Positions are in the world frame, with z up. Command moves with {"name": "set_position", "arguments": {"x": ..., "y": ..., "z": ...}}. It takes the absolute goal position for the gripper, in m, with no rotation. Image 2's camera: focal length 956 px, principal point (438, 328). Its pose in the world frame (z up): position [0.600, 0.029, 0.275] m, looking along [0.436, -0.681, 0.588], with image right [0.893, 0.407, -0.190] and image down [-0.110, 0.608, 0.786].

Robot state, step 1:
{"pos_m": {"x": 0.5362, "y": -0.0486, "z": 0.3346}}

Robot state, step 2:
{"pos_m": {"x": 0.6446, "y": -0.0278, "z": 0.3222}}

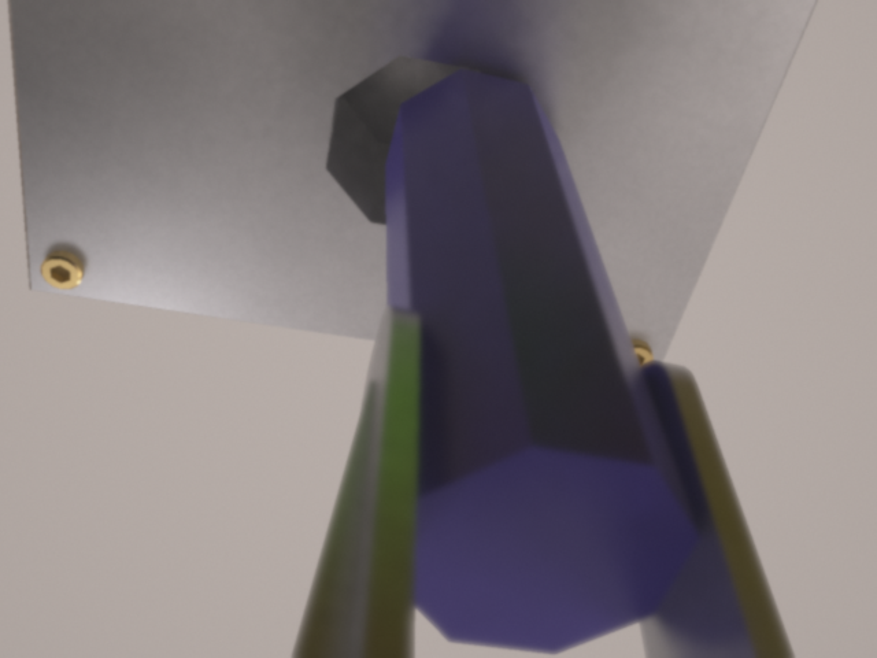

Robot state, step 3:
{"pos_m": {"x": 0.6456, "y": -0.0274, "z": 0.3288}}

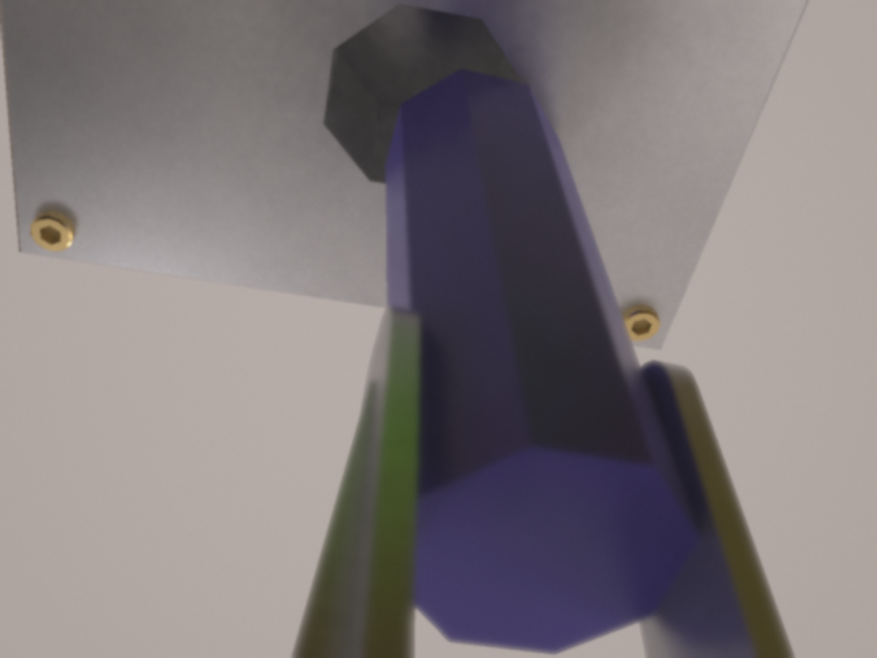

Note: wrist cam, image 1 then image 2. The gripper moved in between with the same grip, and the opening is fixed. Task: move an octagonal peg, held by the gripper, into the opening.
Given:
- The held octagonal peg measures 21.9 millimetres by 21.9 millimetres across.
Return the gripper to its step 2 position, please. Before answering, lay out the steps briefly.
Now at {"x": 0.6456, "y": -0.0274, "z": 0.3288}
Move by {"x": -0.0010, "y": -0.0004, "z": -0.0066}
x: 0.6456 - 0.0010 = 0.6446
y: -0.0274 - 0.0004 = -0.0278
z: 0.3288 - 0.0066 = 0.3222
Answer: {"name": "set_position", "arguments": {"x": 0.6446, "y": -0.0278, "z": 0.3222}}
